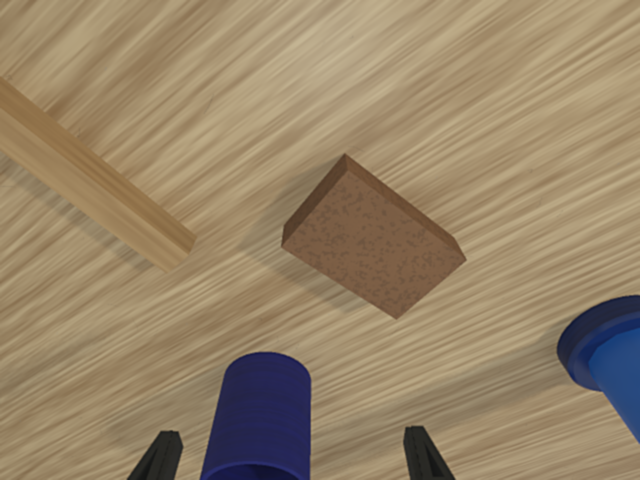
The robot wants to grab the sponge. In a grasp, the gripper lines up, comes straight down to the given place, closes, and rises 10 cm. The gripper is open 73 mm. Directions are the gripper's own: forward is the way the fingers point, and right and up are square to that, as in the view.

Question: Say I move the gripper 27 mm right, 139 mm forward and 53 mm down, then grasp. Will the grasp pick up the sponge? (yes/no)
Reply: no

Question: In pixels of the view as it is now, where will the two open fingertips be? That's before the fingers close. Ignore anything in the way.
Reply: [292, 292] and [397, 290]

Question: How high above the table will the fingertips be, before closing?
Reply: 14 mm

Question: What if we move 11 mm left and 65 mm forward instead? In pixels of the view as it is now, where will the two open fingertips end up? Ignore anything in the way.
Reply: [198, 306] and [354, 303]

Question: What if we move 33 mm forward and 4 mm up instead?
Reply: [202, 353] and [387, 350]

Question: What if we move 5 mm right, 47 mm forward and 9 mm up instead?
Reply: [220, 317] and [395, 313]

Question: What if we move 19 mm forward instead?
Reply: [195, 390] and [394, 386]

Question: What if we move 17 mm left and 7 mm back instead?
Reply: [120, 460] and [353, 455]

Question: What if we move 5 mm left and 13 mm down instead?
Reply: [174, 461] and [385, 457]
